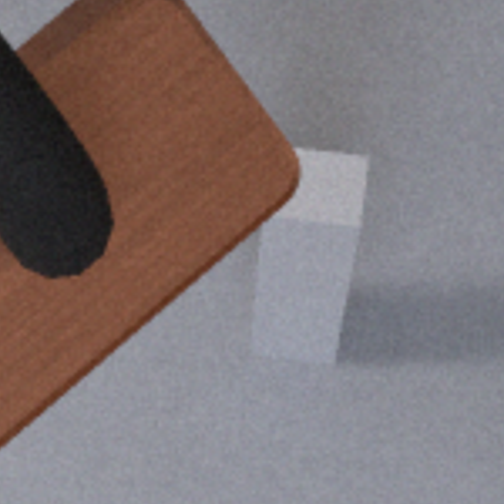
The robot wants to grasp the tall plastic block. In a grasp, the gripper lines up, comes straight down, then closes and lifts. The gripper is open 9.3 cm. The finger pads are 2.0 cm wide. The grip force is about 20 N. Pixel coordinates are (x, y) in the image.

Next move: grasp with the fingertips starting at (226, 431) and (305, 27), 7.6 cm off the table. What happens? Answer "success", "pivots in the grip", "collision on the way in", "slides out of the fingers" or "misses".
success
